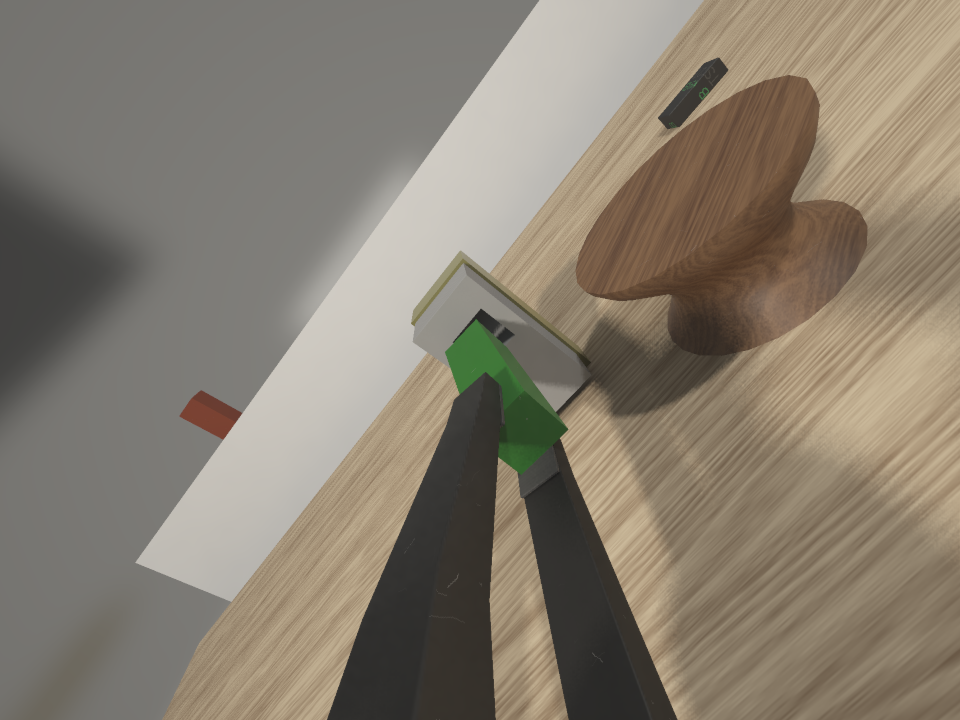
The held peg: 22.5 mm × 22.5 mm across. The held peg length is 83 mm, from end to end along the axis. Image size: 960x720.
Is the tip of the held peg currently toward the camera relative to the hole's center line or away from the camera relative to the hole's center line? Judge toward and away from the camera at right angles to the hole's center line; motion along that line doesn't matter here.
away
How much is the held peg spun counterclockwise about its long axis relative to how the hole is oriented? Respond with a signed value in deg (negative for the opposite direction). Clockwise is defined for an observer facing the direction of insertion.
-5
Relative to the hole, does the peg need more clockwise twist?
No.
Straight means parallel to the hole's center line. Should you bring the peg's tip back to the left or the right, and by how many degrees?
The right, 6°
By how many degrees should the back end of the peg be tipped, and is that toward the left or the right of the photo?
6°, toward the left.
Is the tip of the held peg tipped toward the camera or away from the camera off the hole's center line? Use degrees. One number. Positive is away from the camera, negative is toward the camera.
1
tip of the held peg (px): (476, 349)
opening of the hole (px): (483, 338)
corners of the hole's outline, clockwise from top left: (480, 308), (515, 334), (486, 367), (452, 342)
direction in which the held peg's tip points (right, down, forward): [-0.19, -0.36, 0.91]
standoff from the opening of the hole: 7.4 mm
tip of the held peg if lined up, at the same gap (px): (485, 343)
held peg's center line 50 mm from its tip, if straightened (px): (486, 397)
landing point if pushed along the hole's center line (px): (475, 344)
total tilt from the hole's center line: 6 deg
